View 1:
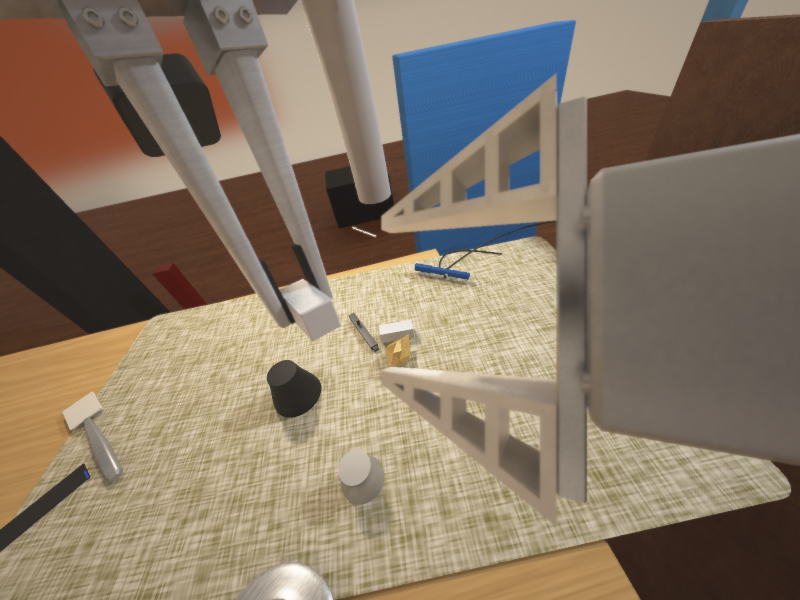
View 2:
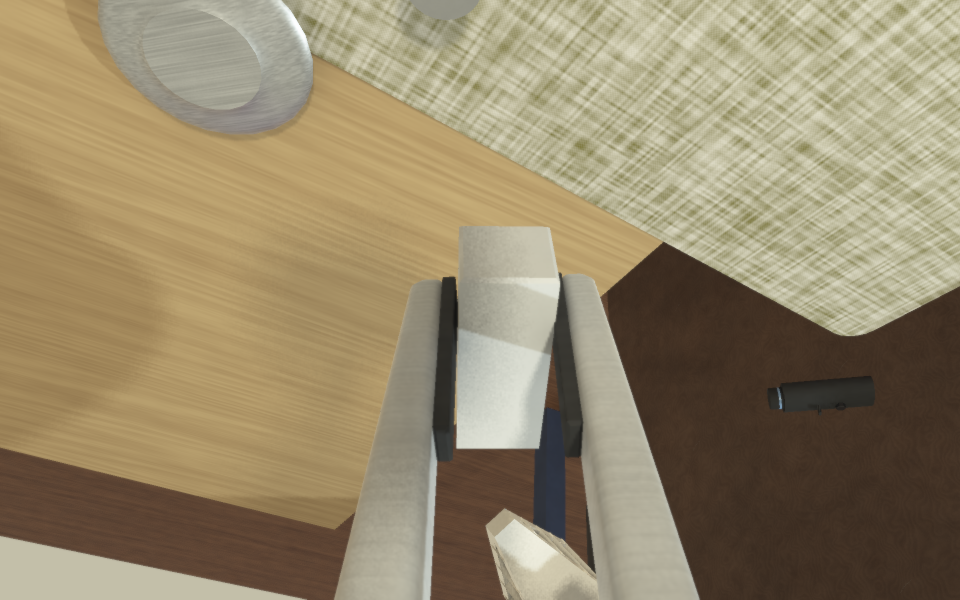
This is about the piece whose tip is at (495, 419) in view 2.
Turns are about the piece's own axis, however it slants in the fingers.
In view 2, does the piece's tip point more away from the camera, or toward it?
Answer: Away

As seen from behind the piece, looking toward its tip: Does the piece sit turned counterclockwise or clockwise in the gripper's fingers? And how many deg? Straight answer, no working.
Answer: Counterclockwise, 2°

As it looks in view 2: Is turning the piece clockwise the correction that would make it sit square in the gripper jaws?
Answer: Yes
